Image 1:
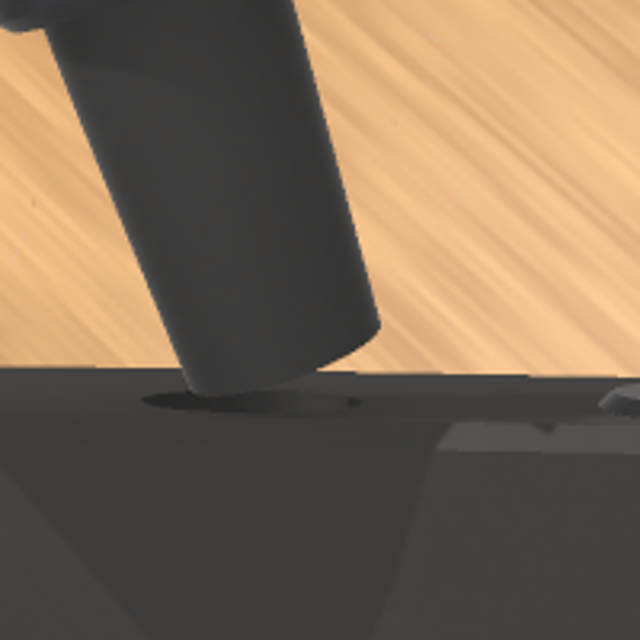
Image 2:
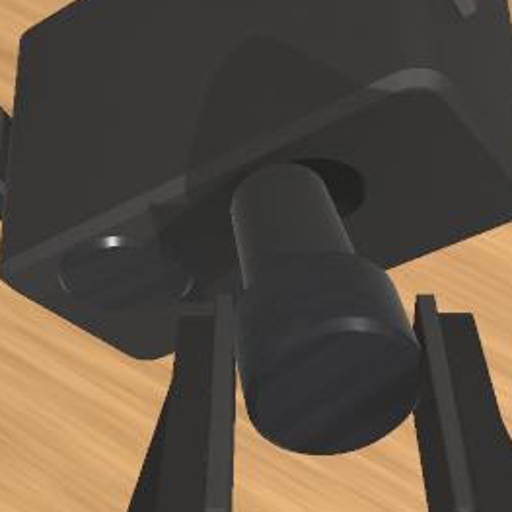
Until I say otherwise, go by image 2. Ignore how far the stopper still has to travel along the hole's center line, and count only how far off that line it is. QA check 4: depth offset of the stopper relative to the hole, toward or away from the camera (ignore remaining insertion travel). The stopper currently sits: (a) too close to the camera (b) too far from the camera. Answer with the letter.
a
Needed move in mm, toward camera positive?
-2.3 mm
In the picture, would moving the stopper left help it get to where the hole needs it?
No
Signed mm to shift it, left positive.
-4.5 mm
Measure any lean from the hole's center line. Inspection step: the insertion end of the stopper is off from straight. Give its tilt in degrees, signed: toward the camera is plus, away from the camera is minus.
-20°
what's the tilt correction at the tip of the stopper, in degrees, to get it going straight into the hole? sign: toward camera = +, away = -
+20°
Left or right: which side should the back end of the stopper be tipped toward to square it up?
Left
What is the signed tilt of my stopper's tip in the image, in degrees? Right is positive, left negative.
-9°
